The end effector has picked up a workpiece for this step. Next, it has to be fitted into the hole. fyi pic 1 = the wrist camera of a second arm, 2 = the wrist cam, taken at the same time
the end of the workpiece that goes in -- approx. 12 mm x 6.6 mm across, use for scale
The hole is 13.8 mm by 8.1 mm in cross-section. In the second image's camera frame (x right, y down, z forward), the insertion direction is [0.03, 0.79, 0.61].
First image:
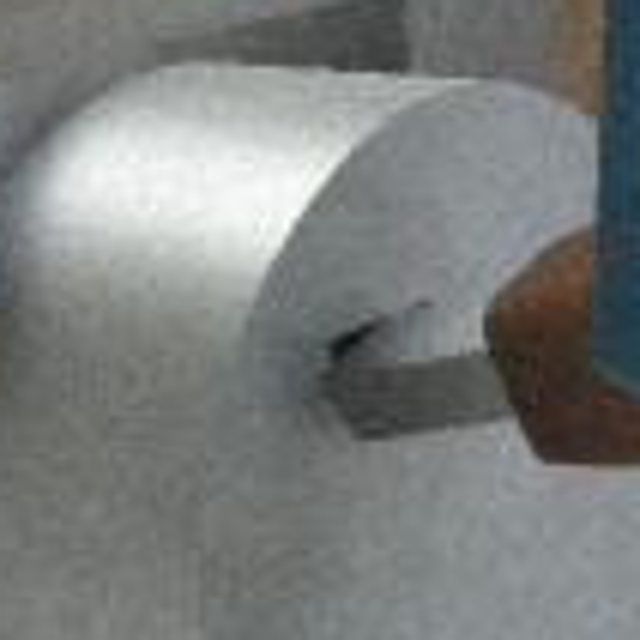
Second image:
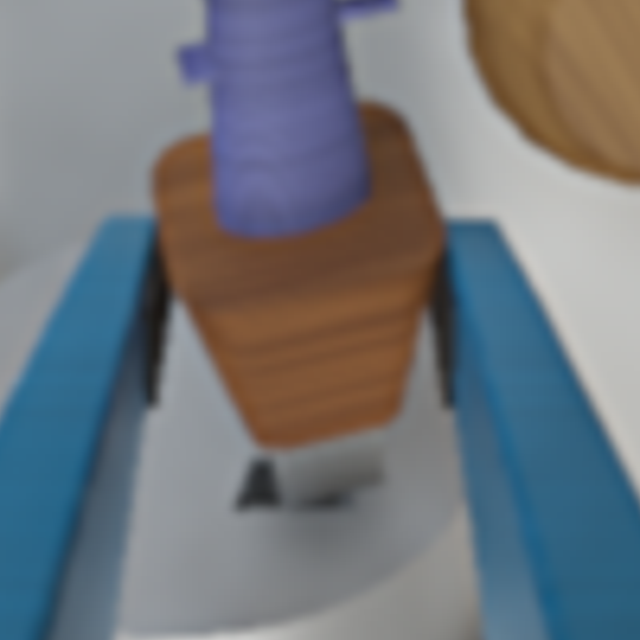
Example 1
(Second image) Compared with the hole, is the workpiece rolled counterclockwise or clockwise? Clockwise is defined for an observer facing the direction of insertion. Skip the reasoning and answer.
Counterclockwise
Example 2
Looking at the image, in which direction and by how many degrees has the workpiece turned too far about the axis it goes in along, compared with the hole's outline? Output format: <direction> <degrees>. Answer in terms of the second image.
counterclockwise 12.3
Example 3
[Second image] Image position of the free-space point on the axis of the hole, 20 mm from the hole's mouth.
(287, 352)
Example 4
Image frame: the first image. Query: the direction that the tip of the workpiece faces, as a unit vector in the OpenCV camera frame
[-0.74, 0.23, 0.63]
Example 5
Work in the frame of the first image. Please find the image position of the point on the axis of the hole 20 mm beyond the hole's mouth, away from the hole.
(583, 399)
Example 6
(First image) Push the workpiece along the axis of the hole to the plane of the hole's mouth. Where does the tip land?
(355, 379)
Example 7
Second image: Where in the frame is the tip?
(327, 471)
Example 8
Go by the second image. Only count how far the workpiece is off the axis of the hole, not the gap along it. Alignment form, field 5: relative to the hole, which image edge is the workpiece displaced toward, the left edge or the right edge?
Right edge
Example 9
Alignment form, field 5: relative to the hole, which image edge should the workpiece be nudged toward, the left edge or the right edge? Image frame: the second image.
Left edge
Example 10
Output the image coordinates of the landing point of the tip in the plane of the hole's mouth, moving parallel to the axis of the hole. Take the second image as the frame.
(327, 480)
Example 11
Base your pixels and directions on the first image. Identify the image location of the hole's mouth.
(383, 365)
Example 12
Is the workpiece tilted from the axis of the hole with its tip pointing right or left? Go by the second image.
Right
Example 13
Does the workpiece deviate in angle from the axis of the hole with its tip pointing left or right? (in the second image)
Right
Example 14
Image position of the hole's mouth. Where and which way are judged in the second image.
(294, 482)
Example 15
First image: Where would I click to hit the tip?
(369, 381)
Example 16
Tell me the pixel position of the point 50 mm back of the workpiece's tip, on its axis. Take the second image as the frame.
(295, 204)
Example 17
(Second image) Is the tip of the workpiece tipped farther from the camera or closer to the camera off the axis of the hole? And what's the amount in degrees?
Farther, 15.1°
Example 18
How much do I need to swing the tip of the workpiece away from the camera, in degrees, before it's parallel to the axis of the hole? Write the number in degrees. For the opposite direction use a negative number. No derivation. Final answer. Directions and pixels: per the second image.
-15.1
